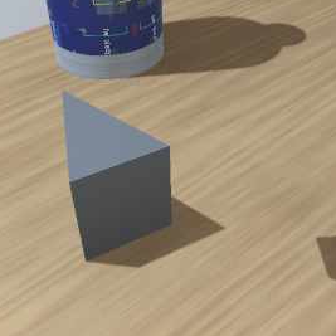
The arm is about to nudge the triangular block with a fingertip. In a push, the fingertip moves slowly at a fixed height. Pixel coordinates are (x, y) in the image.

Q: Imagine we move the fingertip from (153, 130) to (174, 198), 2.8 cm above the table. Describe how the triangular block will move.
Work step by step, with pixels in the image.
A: In the image, it goes mostly down.
The center of mass is at (104, 177). Projected to the push's height, it's at (102, 160).
The push's line passes right of the center of mass.
Pushing down, right of the center of mass, turns it clockwise.
Answer: It slides, and turns clockwise by about 30° (seen from above).
